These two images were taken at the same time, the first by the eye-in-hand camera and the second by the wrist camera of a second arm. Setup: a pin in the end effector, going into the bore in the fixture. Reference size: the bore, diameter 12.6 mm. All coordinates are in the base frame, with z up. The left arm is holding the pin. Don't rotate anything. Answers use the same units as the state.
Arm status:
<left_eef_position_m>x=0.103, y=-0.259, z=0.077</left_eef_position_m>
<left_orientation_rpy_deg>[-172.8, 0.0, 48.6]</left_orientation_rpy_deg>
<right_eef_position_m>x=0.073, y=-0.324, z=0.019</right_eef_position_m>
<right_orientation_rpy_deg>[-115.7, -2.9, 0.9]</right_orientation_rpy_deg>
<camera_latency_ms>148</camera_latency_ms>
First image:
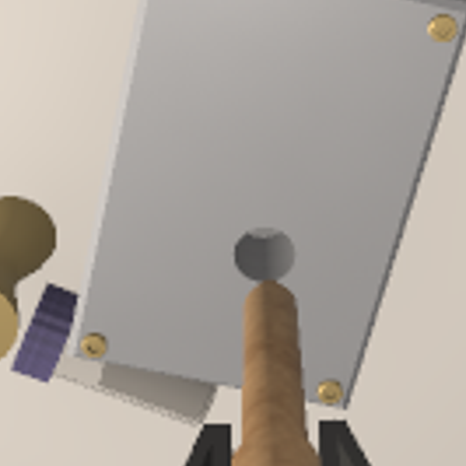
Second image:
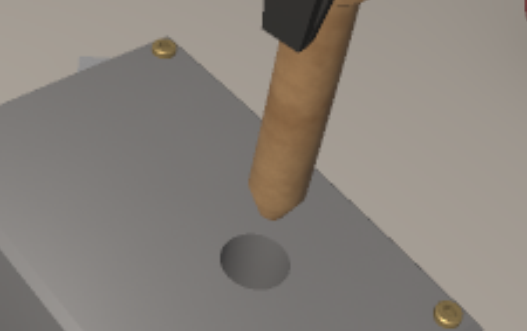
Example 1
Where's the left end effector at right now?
x=0.103, y=-0.259, z=0.077

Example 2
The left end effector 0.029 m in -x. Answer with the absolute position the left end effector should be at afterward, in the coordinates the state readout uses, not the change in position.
x=0.074, y=-0.259, z=0.077
